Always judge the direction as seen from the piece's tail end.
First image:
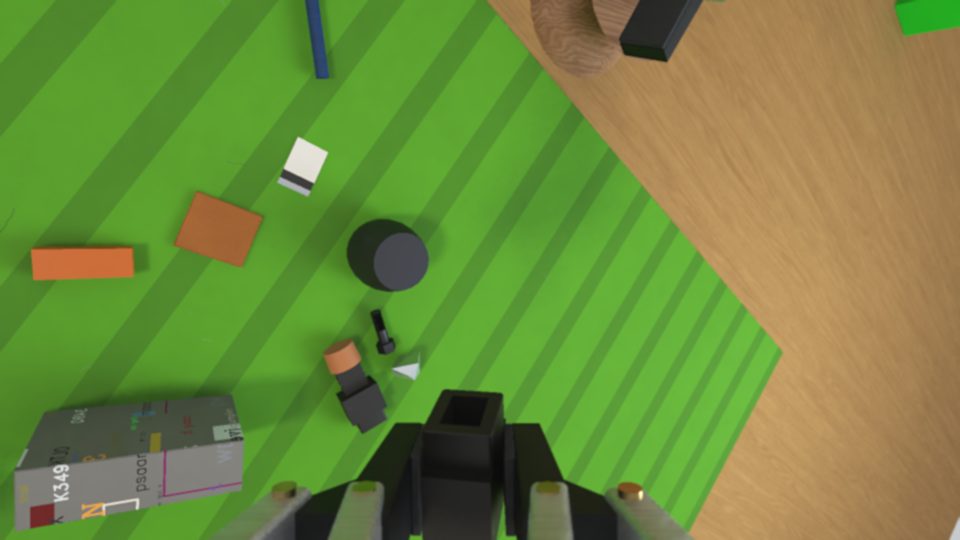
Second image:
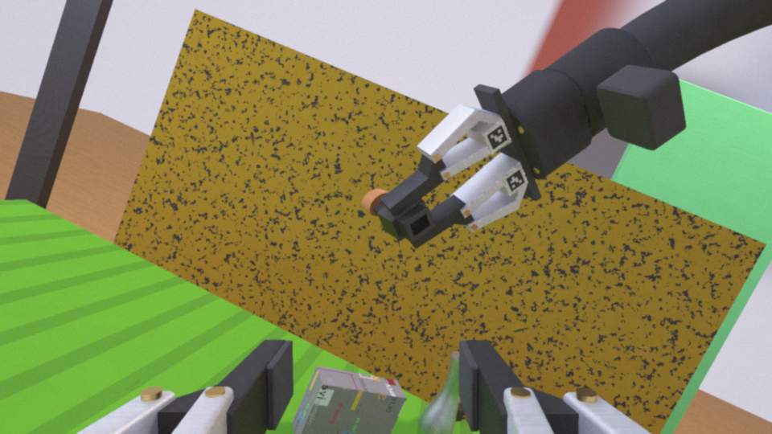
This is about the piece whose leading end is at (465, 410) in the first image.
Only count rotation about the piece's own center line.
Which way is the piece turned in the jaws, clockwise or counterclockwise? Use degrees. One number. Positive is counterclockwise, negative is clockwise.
9
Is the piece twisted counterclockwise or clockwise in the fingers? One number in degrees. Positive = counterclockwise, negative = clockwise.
9
